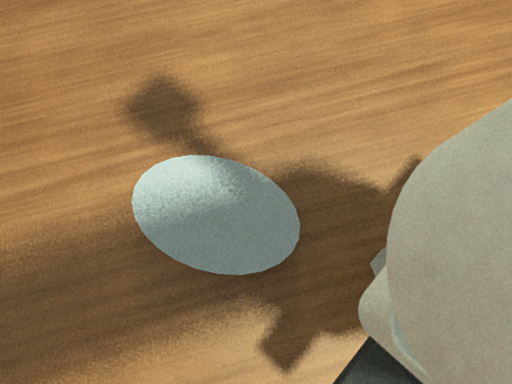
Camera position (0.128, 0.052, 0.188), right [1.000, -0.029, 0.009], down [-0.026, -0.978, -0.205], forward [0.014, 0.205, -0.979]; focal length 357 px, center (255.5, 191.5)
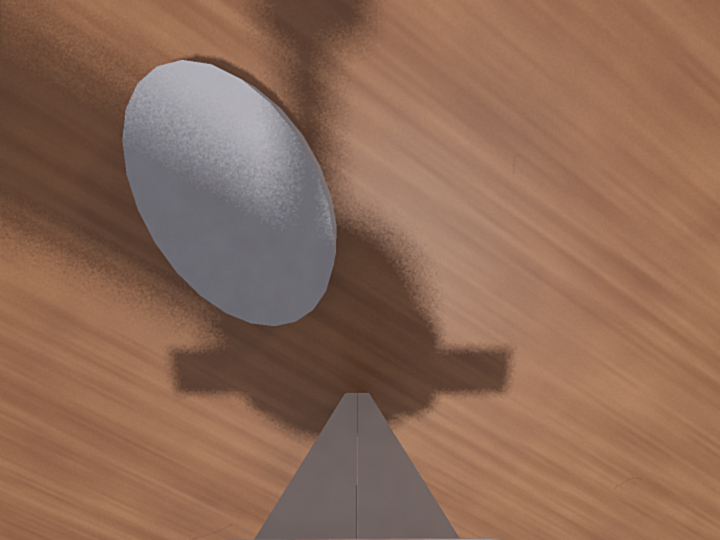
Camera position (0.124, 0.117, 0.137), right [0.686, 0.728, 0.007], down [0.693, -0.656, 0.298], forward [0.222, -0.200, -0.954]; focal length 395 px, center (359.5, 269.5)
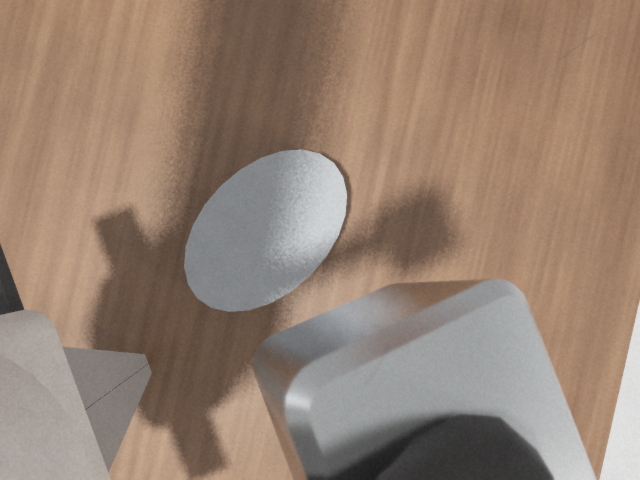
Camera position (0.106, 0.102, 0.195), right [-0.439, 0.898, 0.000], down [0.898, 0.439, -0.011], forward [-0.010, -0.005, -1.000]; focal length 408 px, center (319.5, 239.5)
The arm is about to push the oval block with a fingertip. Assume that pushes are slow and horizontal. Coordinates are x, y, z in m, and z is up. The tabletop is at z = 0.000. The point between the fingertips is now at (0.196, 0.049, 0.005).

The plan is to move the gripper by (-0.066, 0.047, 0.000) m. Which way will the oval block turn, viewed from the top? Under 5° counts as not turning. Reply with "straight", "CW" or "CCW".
CCW

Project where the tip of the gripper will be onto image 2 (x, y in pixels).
(322, 205)

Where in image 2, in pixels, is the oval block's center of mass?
(240, 202)
